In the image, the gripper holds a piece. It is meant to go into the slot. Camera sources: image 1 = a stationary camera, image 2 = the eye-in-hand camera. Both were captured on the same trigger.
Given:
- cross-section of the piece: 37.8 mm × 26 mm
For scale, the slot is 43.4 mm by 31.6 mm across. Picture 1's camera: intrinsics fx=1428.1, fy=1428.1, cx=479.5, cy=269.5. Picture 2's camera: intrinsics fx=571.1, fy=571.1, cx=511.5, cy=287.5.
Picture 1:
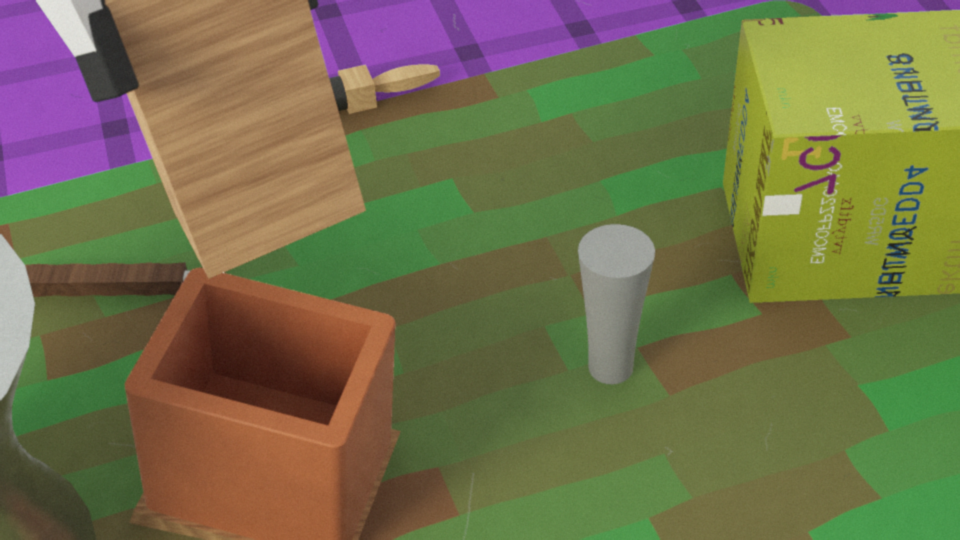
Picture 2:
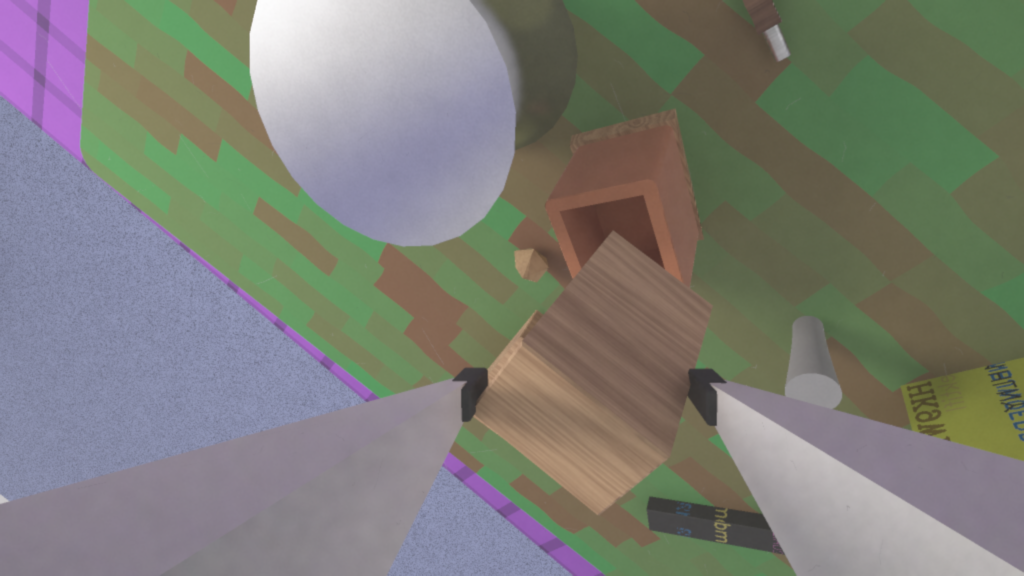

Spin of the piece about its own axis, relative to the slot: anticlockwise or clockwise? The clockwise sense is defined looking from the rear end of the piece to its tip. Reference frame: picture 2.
Anticlockwise

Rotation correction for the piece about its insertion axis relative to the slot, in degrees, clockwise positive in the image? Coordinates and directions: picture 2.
+41

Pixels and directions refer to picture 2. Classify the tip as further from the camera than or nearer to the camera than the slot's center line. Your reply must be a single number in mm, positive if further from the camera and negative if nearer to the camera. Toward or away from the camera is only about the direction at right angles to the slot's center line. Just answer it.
-9.2

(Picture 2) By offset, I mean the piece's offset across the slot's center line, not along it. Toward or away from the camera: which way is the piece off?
Toward the camera

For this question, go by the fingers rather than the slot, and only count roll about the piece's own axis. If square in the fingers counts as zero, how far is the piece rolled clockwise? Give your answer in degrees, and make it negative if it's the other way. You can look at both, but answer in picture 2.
35

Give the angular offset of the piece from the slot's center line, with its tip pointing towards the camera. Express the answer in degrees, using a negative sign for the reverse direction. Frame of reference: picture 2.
-11

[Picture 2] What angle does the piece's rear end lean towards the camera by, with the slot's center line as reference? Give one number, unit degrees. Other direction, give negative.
11

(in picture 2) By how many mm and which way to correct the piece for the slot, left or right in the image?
11.0 mm left

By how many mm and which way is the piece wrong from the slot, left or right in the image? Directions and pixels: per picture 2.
11.0 mm right

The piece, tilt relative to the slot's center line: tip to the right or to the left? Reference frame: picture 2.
Right
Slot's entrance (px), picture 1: (263, 351)
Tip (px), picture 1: (269, 213)
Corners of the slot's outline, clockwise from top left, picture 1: (203, 283), (371, 326), (328, 425), (150, 378)
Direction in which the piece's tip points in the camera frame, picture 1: [0.15, 0.71, 0.69]
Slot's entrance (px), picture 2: (616, 253)
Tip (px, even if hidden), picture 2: (637, 295)
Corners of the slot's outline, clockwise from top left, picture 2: (559, 211), (643, 194), (672, 294), (594, 303)
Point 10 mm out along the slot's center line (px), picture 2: (611, 268)
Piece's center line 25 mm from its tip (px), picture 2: (617, 332)
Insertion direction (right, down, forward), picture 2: [0.32, -0.59, 0.74]
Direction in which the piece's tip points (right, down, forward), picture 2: [0.41, -0.40, 0.82]
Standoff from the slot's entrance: 32.0 mm
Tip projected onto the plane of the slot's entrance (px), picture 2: (652, 241)
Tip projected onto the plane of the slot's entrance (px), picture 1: (274, 306)
